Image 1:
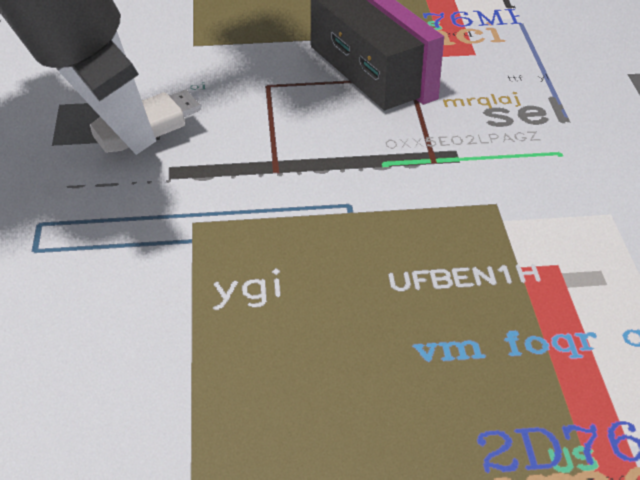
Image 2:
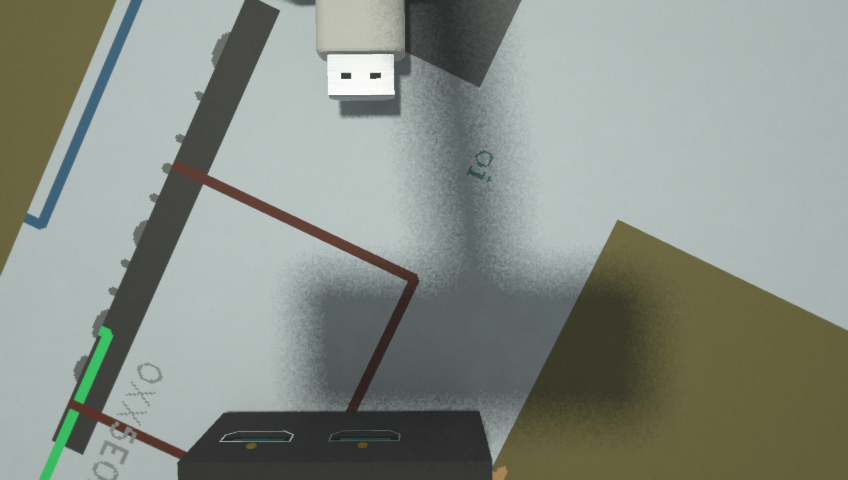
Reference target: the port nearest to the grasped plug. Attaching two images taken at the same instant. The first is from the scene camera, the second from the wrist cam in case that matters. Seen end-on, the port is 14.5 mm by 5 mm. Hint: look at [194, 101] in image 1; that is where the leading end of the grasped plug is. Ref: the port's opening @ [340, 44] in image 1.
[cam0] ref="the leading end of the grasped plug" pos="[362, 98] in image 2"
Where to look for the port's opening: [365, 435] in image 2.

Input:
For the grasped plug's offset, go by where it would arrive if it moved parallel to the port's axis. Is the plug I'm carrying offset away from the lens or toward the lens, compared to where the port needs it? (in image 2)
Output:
It's offset away from the lens.
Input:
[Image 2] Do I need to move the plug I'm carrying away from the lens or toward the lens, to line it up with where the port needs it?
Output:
I need to move it toward the lens.
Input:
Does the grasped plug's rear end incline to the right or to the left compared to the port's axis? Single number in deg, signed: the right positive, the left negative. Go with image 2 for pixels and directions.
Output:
0.2
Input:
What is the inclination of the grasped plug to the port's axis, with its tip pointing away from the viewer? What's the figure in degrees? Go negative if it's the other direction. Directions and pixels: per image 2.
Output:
-3.4
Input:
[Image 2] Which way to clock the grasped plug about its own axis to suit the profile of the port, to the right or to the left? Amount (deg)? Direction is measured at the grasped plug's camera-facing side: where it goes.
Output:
Left, 0.9 degrees
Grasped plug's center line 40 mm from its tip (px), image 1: [106, 134]
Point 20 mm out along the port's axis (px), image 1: [302, 57]
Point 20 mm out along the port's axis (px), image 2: [363, 345]
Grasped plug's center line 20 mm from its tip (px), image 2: [360, 4]
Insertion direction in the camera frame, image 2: [0.01, 1.00, 0.08]
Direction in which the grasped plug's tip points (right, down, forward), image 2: [0.01, 1.00, 0.02]
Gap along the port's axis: 73.0 mm
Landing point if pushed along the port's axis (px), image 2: [367, 427]
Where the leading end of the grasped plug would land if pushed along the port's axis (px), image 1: [340, 53]
